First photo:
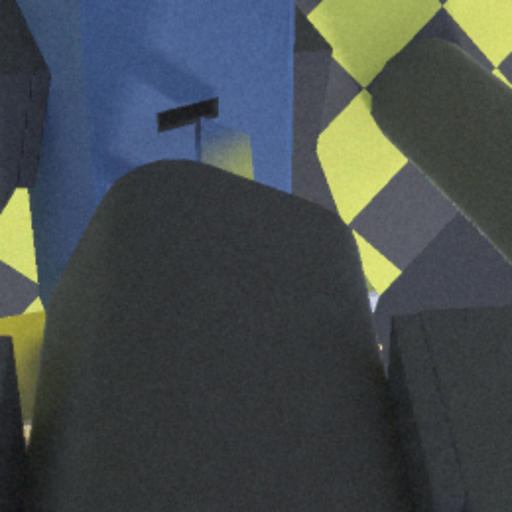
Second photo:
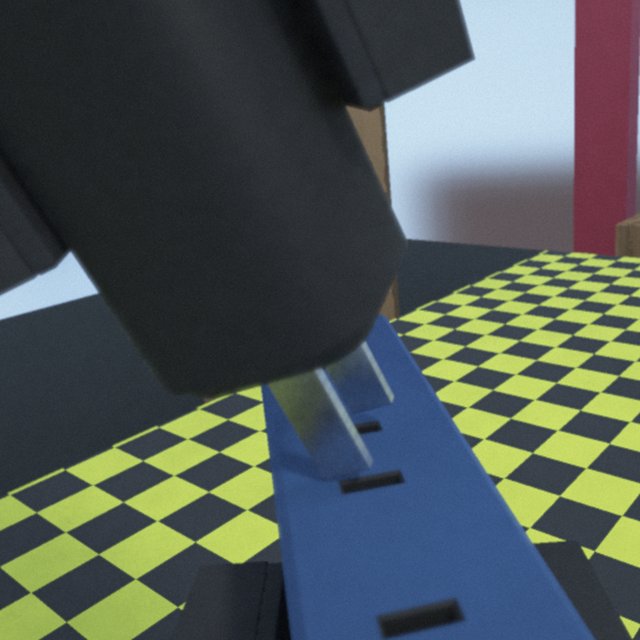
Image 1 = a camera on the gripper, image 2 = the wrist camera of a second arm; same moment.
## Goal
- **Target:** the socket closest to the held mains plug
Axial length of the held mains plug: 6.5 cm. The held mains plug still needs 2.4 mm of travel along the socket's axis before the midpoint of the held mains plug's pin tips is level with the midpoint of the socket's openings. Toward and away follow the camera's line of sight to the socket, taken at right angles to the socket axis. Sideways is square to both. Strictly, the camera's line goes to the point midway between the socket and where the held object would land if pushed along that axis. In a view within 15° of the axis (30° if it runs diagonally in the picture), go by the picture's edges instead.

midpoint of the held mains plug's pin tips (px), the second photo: [362, 437]
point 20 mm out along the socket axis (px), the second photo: [349, 308]
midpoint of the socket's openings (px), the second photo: [361, 454]
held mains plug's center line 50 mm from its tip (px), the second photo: [151, 57]
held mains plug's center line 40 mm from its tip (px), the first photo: [207, 450]
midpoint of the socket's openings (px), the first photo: [189, 158]
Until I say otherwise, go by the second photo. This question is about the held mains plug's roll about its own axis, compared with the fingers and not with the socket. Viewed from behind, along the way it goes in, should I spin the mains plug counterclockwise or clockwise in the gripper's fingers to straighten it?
counterclockwise
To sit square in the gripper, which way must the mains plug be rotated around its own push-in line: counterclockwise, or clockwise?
It must be rotated counterclockwise, by 27 degrees.
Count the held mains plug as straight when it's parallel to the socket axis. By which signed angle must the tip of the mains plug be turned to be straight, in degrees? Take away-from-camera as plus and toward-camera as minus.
-2°
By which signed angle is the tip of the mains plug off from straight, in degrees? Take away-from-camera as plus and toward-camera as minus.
+2°
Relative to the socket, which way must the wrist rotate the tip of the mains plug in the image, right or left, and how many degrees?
Left, 21 degrees
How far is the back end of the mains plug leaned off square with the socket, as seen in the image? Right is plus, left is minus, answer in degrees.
-21°
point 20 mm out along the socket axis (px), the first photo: [259, 265]
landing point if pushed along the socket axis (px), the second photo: [363, 454]
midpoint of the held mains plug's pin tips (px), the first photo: [198, 169]
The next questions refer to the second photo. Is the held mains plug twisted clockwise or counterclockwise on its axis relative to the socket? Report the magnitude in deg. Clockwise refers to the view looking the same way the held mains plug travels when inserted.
clockwise, 27°
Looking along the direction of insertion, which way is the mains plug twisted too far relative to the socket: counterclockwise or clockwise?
clockwise
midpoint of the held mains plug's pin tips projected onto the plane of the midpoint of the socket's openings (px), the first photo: [191, 158]
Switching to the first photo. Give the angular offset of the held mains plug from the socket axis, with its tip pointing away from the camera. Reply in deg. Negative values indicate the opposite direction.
+10
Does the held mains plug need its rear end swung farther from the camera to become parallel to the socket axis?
yes
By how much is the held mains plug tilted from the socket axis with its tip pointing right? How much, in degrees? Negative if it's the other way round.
+18
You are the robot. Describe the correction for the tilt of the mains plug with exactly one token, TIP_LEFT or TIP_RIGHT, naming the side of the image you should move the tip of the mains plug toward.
TIP_LEFT
